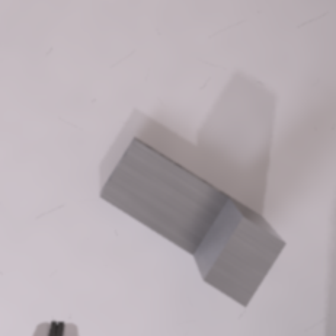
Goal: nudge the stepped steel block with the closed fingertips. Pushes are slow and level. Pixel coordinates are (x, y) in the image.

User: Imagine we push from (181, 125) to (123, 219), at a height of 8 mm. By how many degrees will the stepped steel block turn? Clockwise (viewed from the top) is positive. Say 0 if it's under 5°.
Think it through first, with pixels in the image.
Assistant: In the image, it goes mostly down.
The center of mass is at (207, 226). Projected to the push's height, it's at (204, 222).
The push's line passes left of the center of mass.
Pushing down, left of the center of mass, turns it counterclockwise.
Answer: -44
